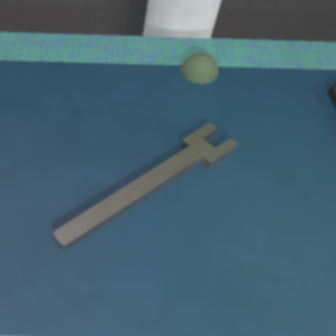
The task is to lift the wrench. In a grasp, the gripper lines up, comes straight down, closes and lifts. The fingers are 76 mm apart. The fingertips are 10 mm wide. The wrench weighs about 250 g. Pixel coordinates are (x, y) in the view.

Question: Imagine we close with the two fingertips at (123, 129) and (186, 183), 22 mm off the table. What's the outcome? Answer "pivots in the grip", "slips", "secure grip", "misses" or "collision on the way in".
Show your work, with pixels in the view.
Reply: Way in: clear.
Between the pads: nothing. They close 13 mm short of it.
Answer: misses
